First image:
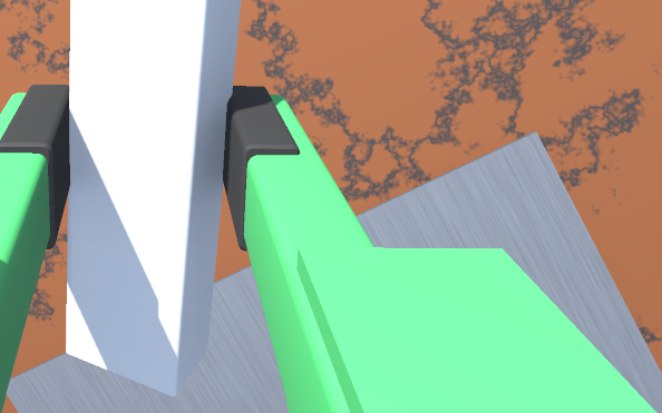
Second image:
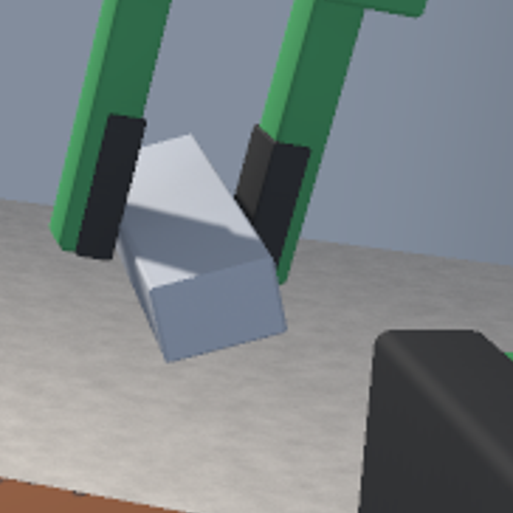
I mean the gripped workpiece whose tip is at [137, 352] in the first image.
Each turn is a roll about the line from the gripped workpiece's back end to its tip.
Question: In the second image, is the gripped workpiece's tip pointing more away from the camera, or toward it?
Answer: Toward
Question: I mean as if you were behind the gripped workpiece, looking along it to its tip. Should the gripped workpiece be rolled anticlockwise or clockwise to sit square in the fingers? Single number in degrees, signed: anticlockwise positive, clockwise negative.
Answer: +27
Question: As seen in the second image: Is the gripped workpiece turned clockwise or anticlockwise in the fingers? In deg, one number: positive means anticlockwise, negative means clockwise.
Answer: +27
